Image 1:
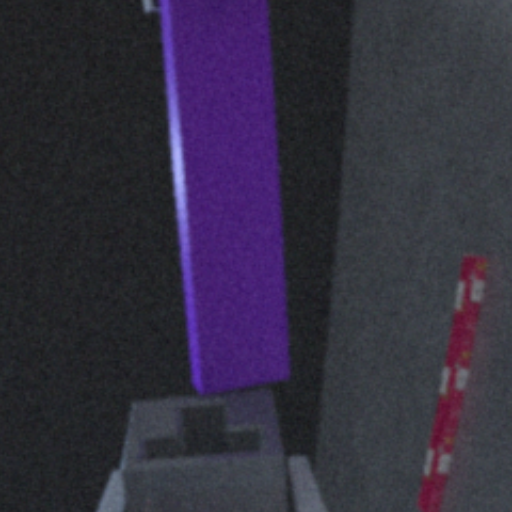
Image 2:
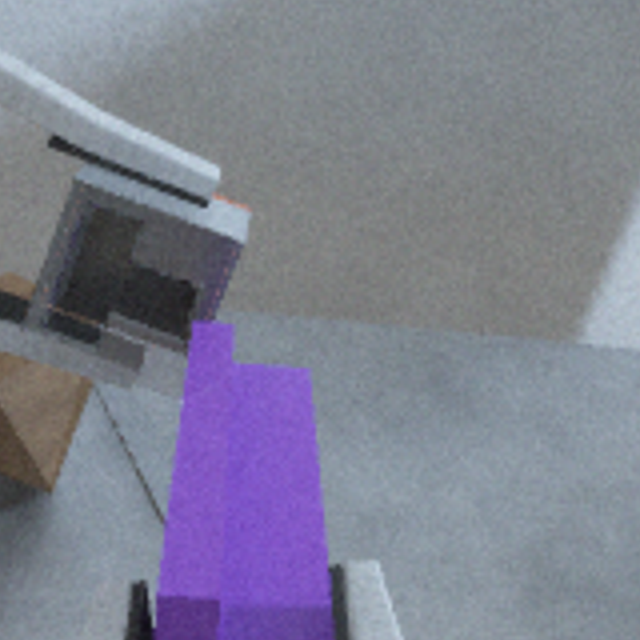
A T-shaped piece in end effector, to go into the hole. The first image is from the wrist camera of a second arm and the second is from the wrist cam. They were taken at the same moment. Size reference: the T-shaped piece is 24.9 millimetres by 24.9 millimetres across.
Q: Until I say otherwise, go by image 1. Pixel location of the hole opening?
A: (202, 426)
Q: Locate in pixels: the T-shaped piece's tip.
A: (231, 371)
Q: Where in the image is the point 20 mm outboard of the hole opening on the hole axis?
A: (193, 351)
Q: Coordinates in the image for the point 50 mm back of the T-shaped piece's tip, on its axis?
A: (218, 195)
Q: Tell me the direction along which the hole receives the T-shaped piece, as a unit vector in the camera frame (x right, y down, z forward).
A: [0.08, 0.93, 0.36]
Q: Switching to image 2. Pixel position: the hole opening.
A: (128, 292)
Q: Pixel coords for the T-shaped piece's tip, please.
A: (248, 381)
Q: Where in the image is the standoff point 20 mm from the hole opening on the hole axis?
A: (116, 318)
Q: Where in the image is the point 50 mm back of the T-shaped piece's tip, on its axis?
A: (247, 478)
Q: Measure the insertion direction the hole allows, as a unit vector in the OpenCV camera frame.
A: [-0.03, -0.34, 0.94]
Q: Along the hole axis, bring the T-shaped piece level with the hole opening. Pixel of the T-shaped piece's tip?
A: (248, 380)
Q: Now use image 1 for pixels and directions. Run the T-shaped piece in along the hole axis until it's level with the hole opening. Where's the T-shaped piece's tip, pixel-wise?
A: (232, 375)
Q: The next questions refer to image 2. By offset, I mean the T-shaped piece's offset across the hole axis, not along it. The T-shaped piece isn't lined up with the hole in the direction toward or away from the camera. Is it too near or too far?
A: Too far
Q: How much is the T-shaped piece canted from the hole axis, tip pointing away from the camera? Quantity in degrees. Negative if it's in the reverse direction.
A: -1.0
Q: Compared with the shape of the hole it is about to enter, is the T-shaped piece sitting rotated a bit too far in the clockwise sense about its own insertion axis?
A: No
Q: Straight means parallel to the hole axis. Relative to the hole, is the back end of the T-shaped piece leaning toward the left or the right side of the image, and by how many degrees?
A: Toward the right side, 1.9 degrees
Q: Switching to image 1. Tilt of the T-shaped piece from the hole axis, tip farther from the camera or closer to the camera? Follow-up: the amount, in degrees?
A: closer, 2.0 deg
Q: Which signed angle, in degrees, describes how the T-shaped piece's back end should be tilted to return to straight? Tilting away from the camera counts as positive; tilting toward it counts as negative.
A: -2.0°
